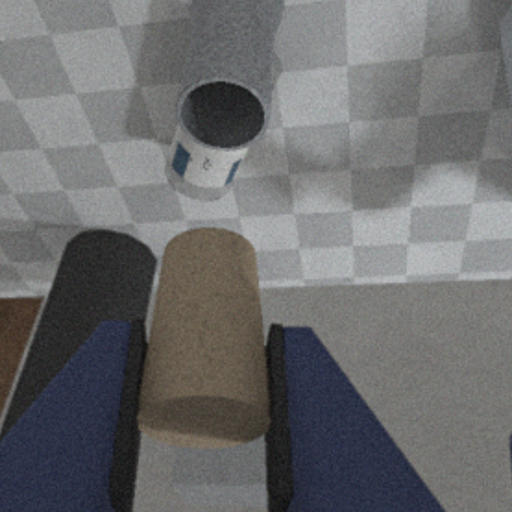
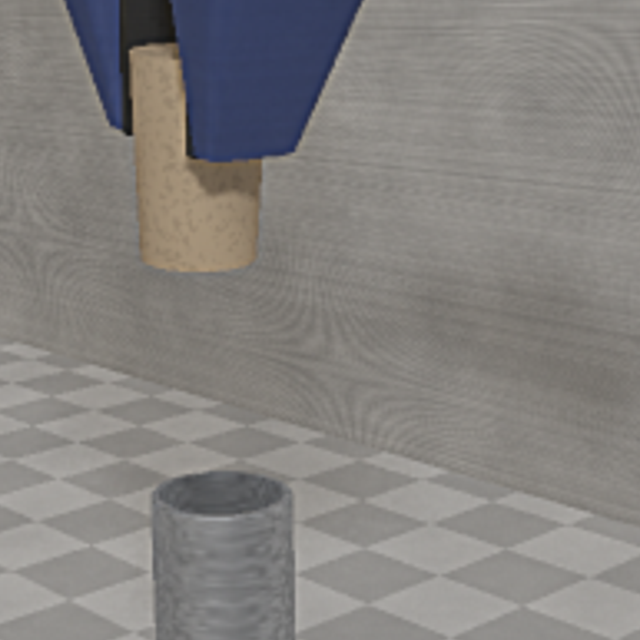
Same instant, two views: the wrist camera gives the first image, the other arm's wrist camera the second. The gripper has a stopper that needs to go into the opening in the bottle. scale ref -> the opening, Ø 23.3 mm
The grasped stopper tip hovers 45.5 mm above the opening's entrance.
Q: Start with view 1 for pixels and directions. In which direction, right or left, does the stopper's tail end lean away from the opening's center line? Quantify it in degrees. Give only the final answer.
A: right, 4°
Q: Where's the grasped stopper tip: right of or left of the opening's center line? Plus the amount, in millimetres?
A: right, 1 mm
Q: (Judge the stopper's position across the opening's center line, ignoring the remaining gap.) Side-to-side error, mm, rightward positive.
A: 1 mm
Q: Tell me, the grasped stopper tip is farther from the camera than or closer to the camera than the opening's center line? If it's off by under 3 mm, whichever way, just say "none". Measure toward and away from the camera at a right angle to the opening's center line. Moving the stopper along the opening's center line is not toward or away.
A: farther
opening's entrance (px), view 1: [222, 116]
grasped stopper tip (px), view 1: [209, 256]
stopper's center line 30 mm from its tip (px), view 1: [205, 386]
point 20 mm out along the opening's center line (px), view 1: [216, 166]
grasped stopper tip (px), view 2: [198, 256]
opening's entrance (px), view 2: [221, 492]
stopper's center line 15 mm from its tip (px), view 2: [198, 174]
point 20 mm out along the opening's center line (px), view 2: [218, 389]
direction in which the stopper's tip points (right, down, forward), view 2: [0.01, 0.96, 0.27]
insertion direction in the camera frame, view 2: [0.04, 0.98, 0.20]
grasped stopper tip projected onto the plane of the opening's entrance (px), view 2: [206, 498]
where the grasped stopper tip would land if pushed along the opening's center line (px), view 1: [226, 127]
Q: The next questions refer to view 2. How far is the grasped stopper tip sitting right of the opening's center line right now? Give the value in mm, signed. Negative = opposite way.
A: -3
